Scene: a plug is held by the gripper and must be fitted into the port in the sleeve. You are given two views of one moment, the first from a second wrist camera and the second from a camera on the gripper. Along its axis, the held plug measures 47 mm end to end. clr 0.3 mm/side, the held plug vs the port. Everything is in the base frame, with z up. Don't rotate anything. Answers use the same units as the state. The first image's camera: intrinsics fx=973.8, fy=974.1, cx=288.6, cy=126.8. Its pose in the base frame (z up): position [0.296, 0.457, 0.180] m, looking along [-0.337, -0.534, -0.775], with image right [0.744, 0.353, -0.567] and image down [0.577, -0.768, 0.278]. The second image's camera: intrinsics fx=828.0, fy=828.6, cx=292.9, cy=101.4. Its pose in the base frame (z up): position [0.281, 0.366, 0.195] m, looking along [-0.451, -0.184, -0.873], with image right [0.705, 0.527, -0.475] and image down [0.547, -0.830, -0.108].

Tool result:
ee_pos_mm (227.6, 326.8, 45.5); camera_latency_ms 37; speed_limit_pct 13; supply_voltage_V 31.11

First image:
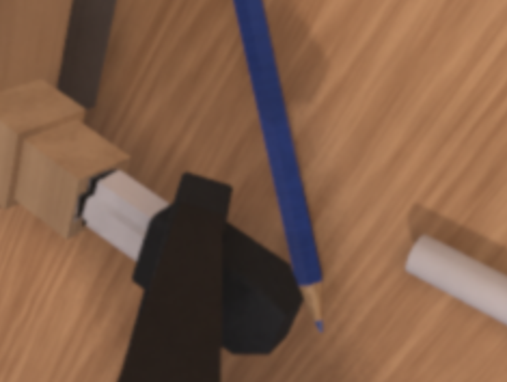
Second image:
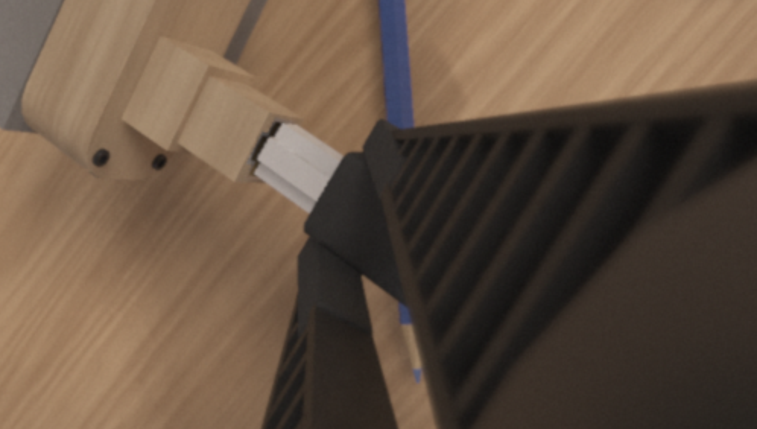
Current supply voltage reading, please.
31.11 V

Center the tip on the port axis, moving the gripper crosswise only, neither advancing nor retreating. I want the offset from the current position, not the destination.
(0.1, -0.7, 0.0)
